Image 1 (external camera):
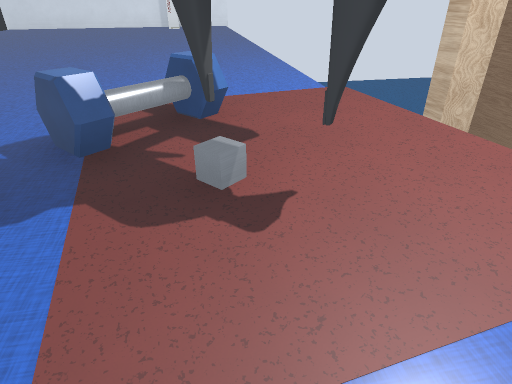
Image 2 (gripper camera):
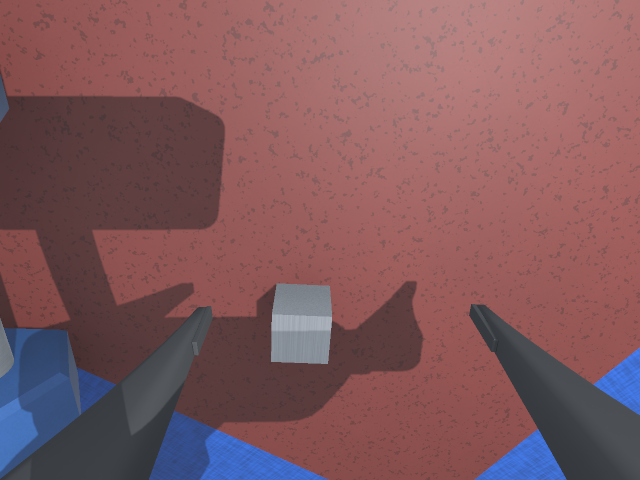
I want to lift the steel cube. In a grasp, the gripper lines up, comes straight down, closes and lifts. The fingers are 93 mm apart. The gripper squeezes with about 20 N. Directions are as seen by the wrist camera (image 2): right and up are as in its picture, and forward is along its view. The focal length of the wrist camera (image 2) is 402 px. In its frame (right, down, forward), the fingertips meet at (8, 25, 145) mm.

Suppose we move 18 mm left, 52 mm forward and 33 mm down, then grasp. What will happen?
The fingers miss it, and close on air.
